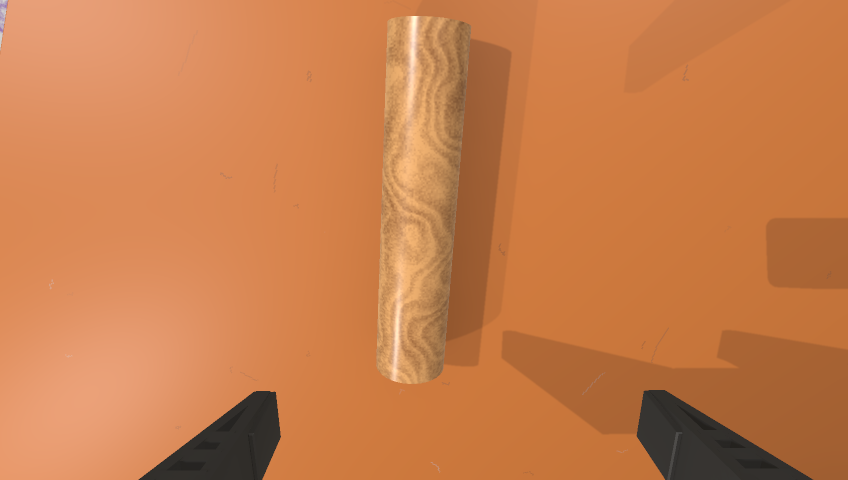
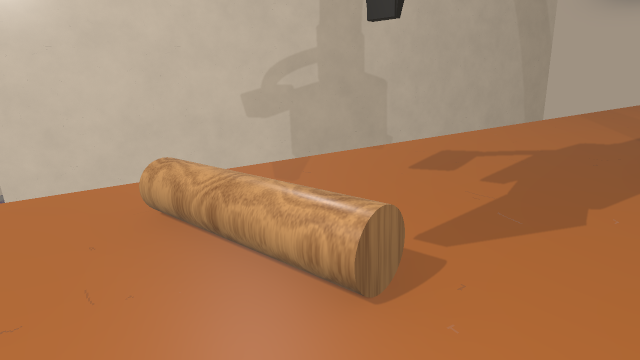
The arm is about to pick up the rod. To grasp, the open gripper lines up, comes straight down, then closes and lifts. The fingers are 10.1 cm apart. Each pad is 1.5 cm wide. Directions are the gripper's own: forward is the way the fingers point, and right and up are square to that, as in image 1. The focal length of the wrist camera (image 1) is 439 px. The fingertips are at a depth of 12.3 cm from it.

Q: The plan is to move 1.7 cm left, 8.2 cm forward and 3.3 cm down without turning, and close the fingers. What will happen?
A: It's held firmly, and lifts cleanly.
